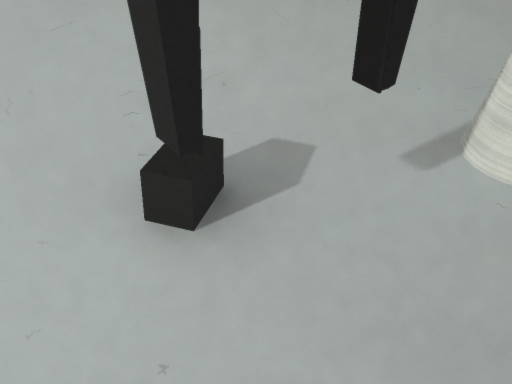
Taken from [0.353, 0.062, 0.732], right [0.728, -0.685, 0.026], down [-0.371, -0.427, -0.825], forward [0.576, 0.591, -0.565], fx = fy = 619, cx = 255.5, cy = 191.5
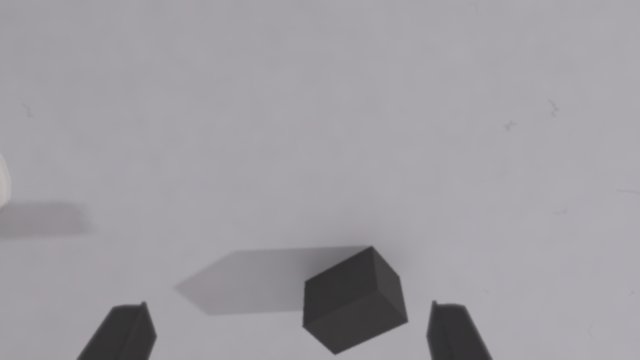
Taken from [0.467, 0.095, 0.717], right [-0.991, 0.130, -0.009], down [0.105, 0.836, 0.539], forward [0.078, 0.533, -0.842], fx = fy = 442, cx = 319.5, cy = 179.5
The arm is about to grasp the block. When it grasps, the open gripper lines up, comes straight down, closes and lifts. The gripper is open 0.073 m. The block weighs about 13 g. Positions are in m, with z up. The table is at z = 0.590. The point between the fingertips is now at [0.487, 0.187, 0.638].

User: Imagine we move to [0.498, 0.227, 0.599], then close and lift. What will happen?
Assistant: A finger hits the block on the way in.

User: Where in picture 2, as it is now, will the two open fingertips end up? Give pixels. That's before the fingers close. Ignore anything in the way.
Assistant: [191, 308] and [379, 308]

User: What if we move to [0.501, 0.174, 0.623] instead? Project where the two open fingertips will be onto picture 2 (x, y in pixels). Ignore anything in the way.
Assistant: [107, 248] and [368, 247]
